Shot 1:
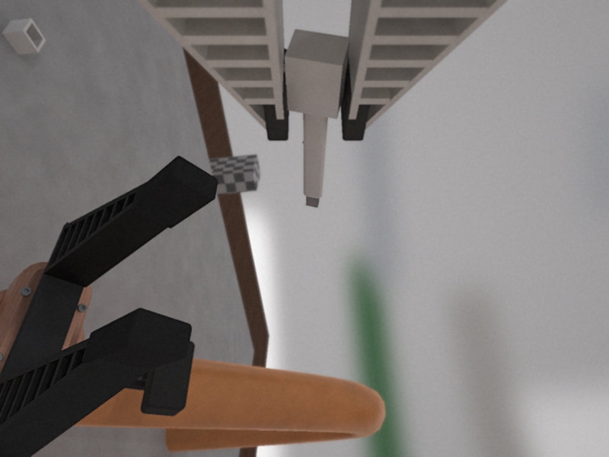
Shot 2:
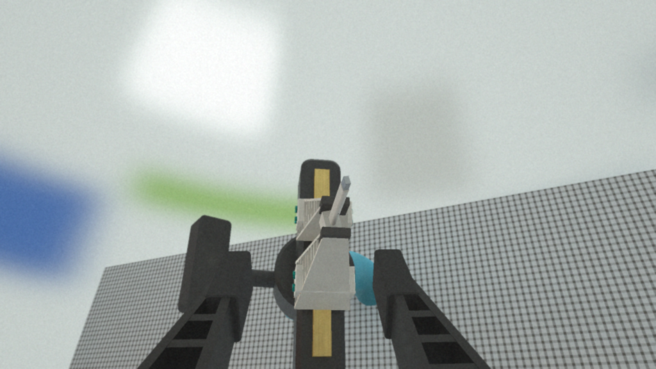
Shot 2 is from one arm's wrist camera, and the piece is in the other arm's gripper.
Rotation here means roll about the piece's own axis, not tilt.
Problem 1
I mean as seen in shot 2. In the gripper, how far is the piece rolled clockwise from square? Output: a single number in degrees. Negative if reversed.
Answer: -13.3

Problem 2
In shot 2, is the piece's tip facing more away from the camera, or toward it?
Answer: Toward
